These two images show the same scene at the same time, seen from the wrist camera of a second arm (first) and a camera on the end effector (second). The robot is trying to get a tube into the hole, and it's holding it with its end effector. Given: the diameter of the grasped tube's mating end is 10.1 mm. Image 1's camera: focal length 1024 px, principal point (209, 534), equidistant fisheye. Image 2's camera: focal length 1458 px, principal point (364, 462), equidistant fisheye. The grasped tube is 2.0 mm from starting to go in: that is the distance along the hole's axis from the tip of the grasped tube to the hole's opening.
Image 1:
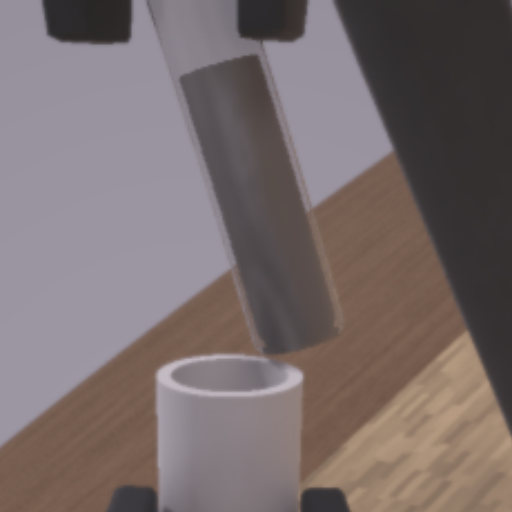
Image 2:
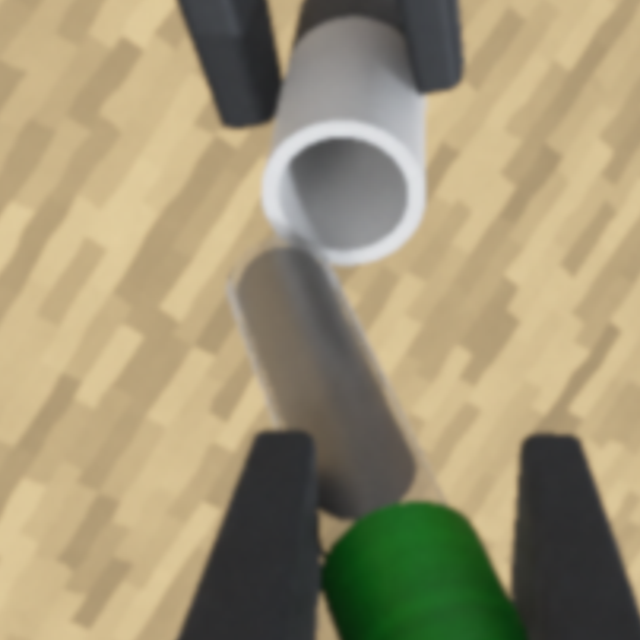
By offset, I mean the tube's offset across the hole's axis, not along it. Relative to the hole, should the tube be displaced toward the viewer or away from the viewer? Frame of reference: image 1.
Toward the viewer
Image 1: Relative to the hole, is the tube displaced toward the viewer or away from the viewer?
Away from the viewer
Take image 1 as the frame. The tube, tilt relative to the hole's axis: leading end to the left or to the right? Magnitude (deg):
17 degrees right
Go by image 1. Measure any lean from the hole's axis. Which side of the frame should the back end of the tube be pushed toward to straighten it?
Right
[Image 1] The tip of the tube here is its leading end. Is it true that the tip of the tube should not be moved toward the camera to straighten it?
Yes
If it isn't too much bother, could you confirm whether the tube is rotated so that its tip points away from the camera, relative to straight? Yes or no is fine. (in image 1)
No
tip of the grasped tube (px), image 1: (301, 340)
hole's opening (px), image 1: (229, 374)
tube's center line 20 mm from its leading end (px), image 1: (248, 162)
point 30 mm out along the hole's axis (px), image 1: (230, 78)
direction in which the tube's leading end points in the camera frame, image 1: [0.29, 0.89, 0.35]
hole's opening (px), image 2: (343, 194)
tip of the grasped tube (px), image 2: (277, 278)
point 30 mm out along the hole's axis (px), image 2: (323, 386)
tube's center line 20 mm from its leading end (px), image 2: (329, 399)
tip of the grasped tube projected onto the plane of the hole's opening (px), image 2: (279, 267)
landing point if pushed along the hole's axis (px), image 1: (300, 358)
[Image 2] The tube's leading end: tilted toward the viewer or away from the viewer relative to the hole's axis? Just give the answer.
away
